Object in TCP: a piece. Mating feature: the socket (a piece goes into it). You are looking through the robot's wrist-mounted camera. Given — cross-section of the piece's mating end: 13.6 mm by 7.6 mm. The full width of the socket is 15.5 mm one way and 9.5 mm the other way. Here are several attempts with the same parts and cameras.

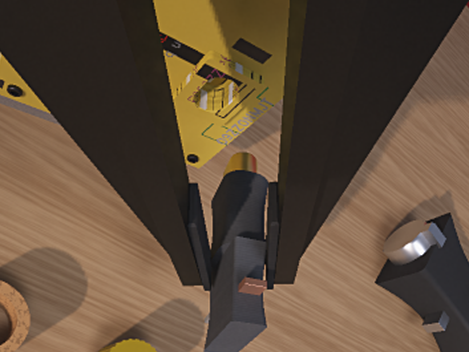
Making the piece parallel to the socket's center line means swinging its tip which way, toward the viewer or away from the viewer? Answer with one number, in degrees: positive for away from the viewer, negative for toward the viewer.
-8
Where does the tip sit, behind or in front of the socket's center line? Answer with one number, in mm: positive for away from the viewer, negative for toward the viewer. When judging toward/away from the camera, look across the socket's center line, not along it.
2
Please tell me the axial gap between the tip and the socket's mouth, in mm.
21 mm

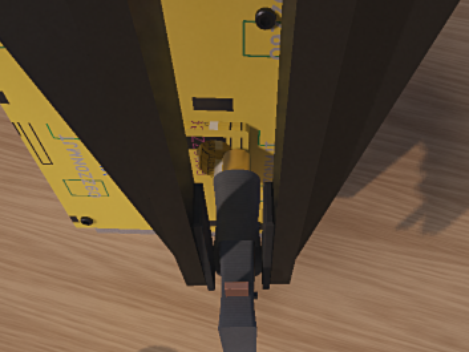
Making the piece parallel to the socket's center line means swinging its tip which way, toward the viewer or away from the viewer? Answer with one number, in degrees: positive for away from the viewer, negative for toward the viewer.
2
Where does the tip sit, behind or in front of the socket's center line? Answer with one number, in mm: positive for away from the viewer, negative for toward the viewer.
0
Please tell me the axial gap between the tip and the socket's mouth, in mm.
0 mm

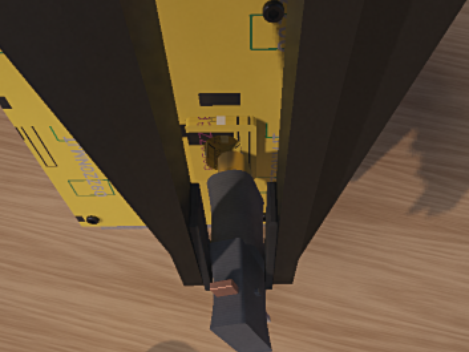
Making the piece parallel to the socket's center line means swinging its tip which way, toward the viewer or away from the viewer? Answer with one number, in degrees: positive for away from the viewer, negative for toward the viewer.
-2
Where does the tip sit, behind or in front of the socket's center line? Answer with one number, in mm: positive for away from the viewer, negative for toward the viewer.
3
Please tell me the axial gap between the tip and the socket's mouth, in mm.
1 mm

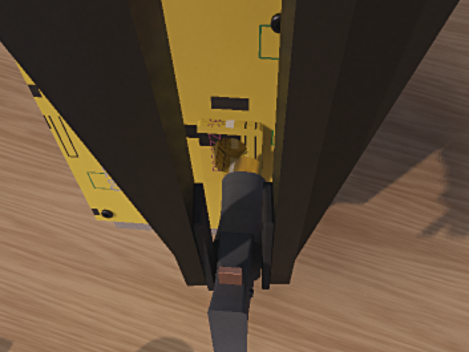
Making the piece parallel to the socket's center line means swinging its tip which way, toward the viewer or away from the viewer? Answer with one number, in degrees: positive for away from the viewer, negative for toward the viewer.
-4
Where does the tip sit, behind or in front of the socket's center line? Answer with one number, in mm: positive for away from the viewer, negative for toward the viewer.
-1
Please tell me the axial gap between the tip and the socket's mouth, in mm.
6 mm

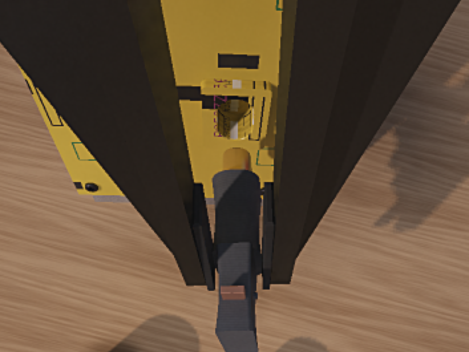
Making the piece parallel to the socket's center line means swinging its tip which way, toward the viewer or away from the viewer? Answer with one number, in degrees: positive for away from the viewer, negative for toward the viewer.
2
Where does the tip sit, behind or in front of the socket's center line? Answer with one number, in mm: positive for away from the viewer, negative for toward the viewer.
4
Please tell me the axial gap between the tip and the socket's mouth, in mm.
10 mm

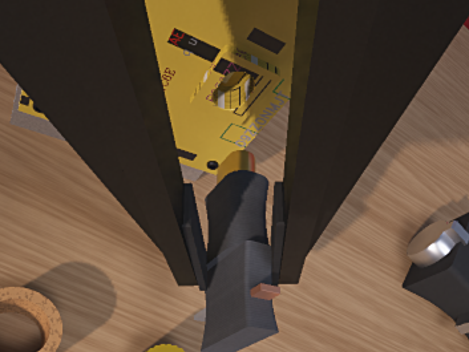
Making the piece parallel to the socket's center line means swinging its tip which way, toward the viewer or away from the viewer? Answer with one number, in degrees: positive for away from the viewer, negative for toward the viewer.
0
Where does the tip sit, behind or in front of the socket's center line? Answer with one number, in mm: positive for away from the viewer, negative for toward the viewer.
0
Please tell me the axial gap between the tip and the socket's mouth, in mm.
24 mm

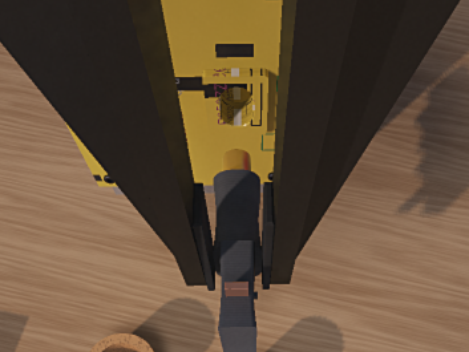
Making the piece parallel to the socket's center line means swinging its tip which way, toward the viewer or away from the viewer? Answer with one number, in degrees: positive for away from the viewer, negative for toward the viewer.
0
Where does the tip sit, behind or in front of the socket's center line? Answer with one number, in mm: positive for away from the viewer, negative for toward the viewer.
0
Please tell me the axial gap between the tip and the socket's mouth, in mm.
19 mm
